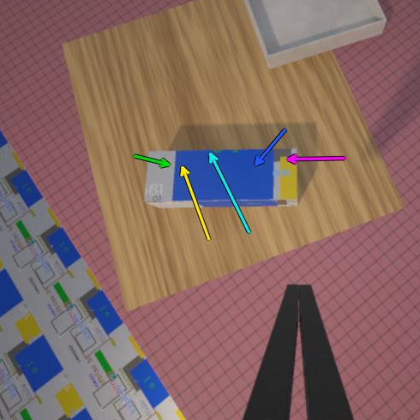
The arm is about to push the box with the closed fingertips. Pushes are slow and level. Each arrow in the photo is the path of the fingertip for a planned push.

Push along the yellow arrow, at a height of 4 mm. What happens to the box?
It slides, and turns clockwise by about 30° (seen from above).
